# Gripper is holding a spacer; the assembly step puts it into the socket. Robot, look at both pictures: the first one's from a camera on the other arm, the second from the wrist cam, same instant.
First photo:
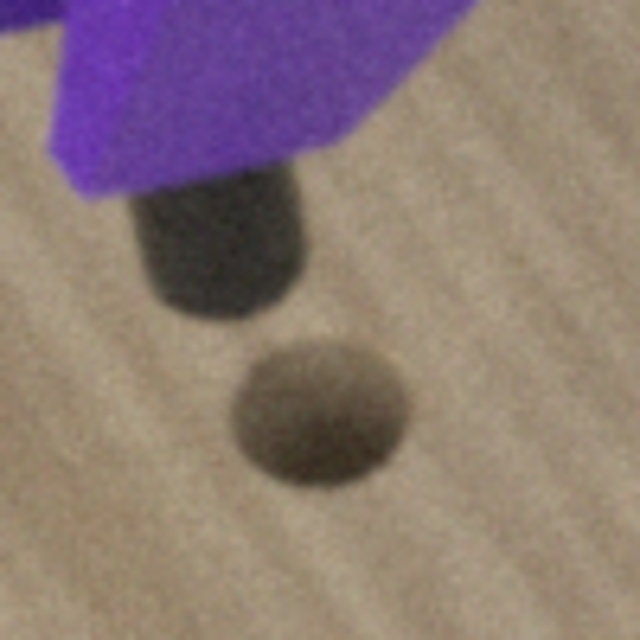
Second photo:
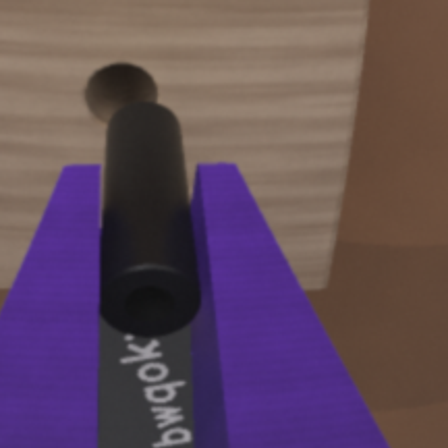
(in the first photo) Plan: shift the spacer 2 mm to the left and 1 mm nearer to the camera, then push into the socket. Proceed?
Not yet. That move goes the wrong way. Move the spacer 2 mm to the right and 1 mm nearer to the camera. Then slide it straight in.
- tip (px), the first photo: [224, 251]
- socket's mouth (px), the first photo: [320, 408]
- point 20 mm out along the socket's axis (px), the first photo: [265, 138]
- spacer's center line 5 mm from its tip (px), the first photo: [210, 183]
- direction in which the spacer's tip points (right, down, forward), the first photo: [-0.06, 0.51, 0.86]
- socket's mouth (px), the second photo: [121, 96]
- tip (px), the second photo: [143, 133]
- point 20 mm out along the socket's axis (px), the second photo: [123, 202]
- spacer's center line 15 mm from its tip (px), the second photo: [147, 227]
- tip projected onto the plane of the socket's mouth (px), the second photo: [140, 80]
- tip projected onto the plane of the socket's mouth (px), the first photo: [257, 398]
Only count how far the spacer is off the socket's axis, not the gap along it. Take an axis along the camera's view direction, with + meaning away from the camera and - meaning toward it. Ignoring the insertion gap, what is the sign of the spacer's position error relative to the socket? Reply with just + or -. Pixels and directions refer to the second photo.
-
